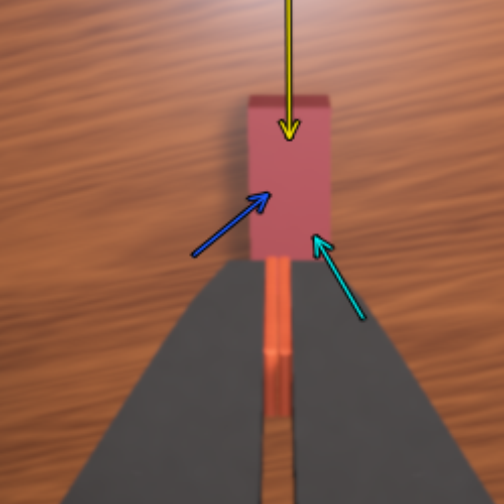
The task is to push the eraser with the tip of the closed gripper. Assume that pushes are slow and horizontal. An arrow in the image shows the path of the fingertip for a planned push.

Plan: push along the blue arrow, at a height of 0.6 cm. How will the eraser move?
It slides along with almost no turn.
